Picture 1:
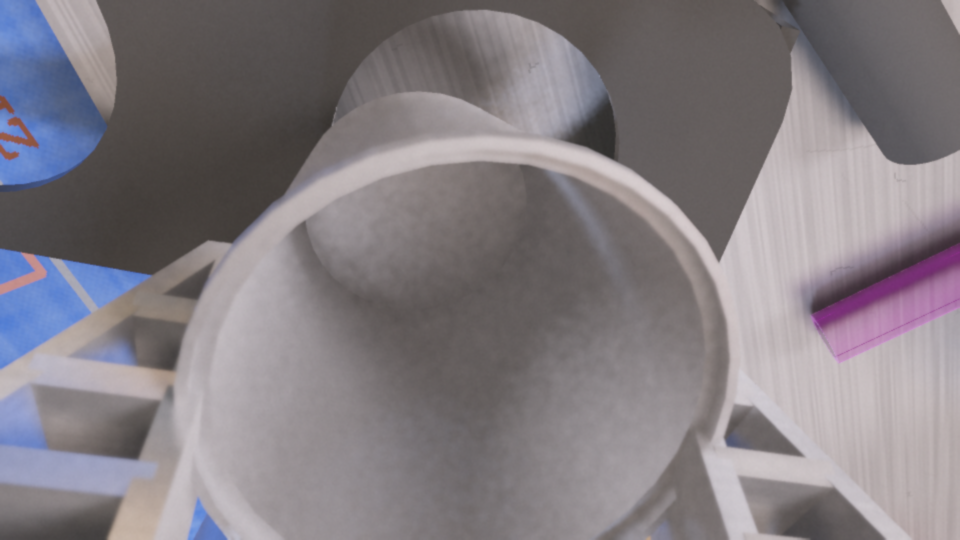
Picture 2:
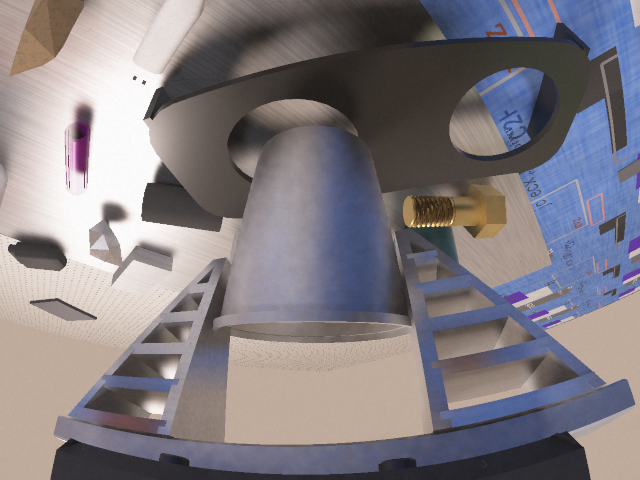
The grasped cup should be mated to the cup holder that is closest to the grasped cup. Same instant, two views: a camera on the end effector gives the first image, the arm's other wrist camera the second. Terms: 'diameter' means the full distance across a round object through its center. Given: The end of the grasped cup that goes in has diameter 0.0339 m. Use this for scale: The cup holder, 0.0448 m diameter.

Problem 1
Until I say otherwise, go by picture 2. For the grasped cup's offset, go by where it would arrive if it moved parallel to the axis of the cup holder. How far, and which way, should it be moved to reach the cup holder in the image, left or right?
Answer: 6.8 mm left
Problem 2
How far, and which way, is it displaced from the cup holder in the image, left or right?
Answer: 6.8 mm right
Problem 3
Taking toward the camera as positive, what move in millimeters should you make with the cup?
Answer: -6.5 mm
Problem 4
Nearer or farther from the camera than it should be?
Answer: nearer
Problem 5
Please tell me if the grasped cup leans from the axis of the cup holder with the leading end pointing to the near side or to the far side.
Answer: Near side
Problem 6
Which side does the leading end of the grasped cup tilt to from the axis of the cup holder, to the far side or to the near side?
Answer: Near side
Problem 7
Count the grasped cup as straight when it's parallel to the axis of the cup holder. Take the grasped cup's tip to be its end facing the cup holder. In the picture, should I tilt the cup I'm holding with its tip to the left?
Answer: Yes
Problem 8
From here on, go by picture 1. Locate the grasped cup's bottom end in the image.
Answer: (417, 208)
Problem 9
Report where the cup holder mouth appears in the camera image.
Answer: (475, 158)
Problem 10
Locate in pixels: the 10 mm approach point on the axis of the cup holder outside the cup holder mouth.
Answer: (478, 184)
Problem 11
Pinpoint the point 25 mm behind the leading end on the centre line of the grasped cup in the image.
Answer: (437, 284)
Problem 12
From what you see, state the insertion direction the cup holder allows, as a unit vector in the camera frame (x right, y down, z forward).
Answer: [-0.04, -0.51, 0.86]
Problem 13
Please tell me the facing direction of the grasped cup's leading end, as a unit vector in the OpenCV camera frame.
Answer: [-0.17, -0.42, 0.89]
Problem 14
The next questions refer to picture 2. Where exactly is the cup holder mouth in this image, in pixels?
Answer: (293, 152)
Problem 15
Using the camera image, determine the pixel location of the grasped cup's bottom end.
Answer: (315, 162)
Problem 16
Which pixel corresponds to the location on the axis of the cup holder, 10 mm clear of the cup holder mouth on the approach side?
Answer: (294, 174)
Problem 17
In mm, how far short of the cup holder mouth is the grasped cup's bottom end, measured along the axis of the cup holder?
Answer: 11.3 mm
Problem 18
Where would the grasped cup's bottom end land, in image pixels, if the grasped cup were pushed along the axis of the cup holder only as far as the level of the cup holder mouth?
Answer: (313, 136)
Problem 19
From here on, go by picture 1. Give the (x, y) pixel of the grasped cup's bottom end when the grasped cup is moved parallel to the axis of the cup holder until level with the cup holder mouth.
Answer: (419, 177)
